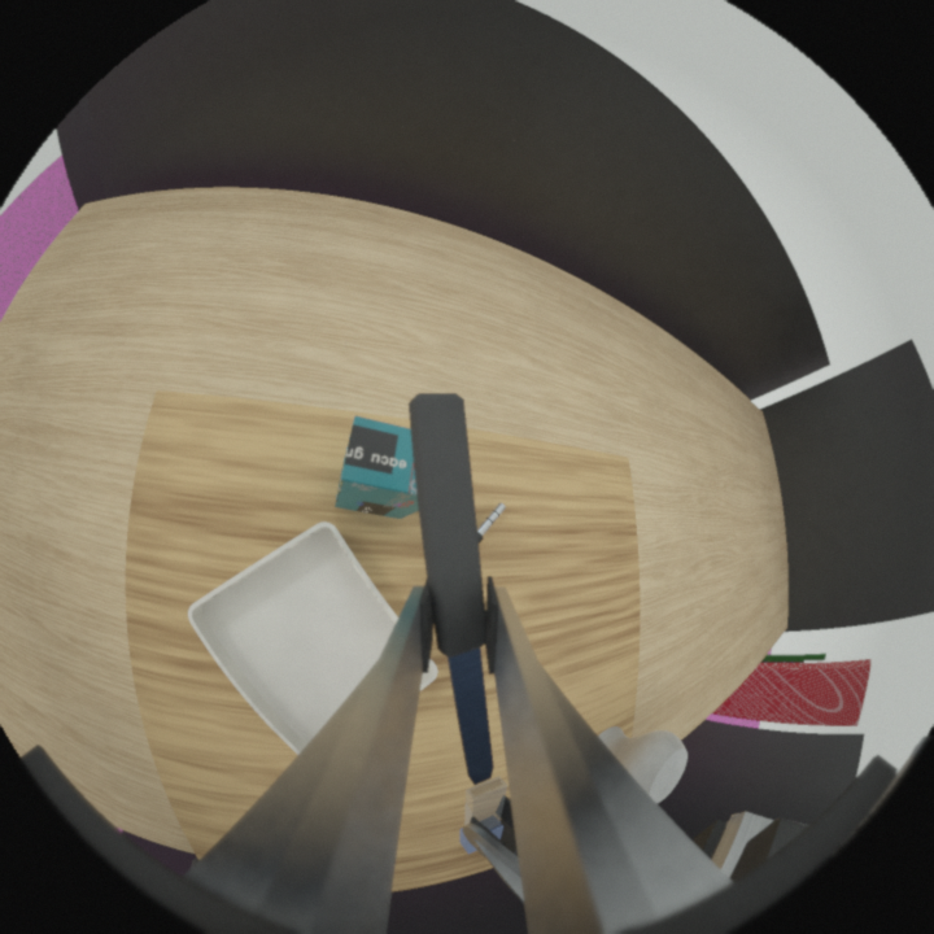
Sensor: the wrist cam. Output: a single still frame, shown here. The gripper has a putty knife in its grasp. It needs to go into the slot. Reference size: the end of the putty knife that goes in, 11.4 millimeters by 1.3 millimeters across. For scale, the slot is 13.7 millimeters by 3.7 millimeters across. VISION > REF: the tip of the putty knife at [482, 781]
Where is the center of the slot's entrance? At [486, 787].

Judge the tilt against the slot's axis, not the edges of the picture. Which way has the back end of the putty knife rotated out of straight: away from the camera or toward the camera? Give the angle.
Away from the camera, 2°
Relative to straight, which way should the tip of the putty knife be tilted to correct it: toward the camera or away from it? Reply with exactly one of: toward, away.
away
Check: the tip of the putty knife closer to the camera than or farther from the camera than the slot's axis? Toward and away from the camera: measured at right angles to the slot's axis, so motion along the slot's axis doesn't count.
Farther
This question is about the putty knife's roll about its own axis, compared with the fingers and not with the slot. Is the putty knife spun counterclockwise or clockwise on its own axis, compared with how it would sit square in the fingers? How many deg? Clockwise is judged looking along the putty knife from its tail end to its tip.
Counterclockwise, 26°
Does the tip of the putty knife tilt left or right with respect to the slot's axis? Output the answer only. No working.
Right
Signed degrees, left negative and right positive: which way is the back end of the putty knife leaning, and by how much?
-7°
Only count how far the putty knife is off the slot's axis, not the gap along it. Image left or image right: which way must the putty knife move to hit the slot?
Image right
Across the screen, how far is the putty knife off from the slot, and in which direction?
2.0 mm to the left
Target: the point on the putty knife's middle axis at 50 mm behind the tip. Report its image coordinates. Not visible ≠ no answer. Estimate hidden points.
[470, 702]
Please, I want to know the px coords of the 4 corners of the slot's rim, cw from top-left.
[470, 790], [498, 778], [503, 783], [474, 796]
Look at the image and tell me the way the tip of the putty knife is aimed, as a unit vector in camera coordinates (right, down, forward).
[0.10, 0.99, -0.01]
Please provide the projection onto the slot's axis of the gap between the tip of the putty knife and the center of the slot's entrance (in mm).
0.5 mm
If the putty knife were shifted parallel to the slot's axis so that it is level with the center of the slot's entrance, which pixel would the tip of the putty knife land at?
[482, 782]
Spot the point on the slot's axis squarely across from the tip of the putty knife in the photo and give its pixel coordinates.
[486, 786]
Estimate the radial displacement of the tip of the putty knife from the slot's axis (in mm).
3.5 mm
